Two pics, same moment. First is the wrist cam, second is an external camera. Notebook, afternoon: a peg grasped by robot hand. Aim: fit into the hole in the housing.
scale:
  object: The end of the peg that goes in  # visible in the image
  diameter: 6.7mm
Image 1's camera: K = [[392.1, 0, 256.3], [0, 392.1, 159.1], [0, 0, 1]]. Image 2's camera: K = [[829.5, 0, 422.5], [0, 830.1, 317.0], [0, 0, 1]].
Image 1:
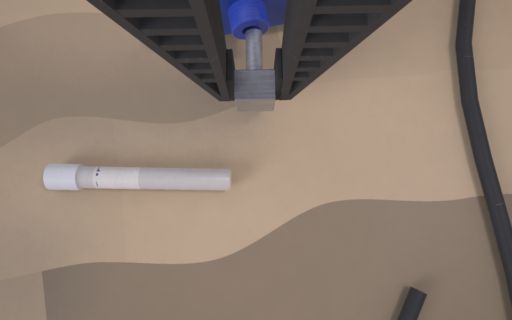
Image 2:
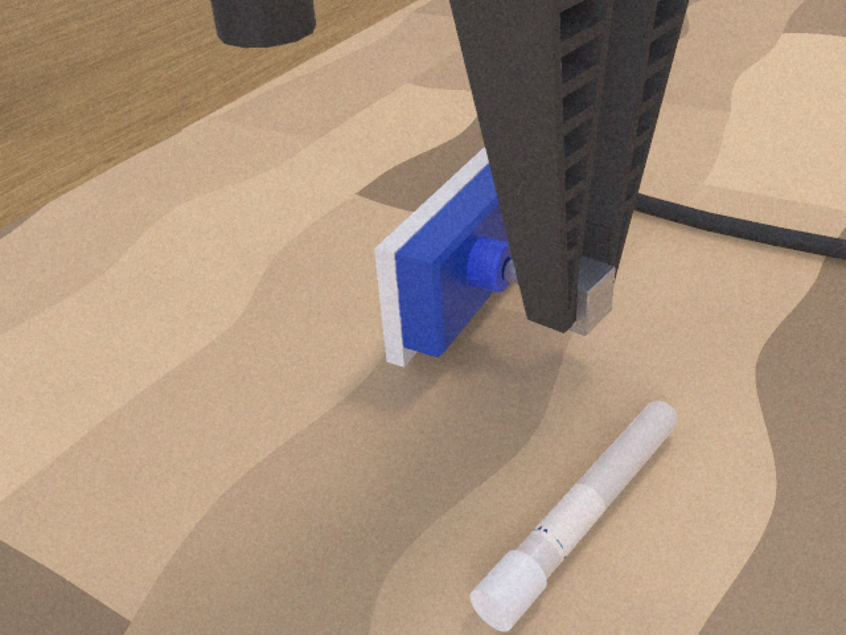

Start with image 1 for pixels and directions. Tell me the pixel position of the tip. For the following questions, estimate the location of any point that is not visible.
(253, 32)
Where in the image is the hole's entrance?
(250, 30)
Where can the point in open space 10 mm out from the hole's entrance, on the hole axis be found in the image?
(255, 53)
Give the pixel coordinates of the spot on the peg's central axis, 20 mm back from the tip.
(254, 80)
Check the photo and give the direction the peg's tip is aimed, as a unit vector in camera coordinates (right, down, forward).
[-0.02, -0.99, 0.17]
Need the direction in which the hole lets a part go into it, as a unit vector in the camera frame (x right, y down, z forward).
[-0.19, -0.97, 0.16]
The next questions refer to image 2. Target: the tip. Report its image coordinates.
(509, 269)
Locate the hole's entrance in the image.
(506, 268)
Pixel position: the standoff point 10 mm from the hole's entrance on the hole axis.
(537, 275)
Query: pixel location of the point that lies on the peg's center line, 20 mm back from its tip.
(568, 290)
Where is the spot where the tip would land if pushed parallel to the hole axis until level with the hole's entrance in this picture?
(507, 269)
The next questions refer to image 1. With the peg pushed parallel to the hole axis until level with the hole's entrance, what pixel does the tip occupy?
(253, 31)
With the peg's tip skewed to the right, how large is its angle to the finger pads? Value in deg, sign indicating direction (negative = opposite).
0
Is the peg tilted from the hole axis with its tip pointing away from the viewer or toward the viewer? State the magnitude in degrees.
away, 1°
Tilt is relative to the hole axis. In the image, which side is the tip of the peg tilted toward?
Right
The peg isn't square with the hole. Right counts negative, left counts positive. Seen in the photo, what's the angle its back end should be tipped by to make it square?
-10°
